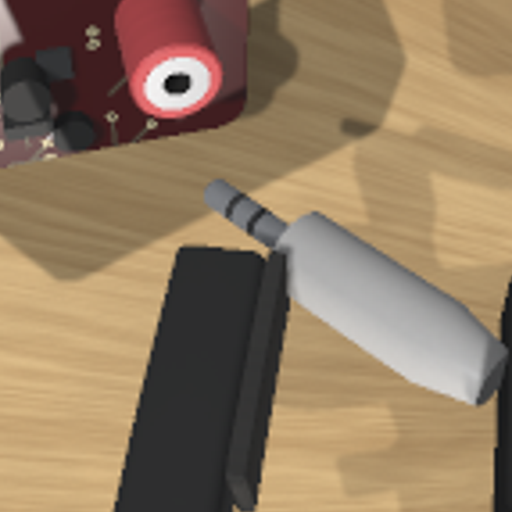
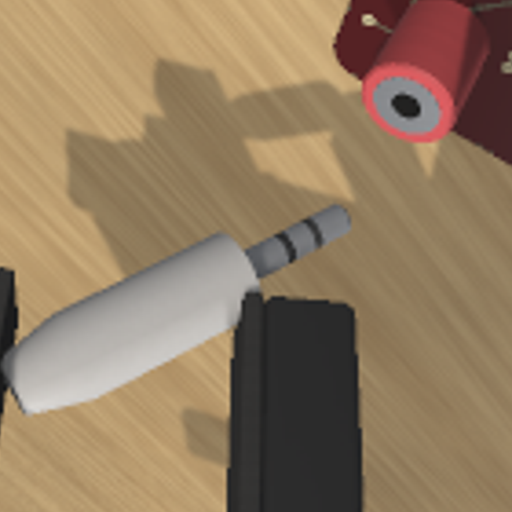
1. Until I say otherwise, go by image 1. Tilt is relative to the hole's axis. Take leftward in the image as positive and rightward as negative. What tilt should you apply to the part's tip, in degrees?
-29°
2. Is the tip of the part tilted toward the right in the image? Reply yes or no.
no
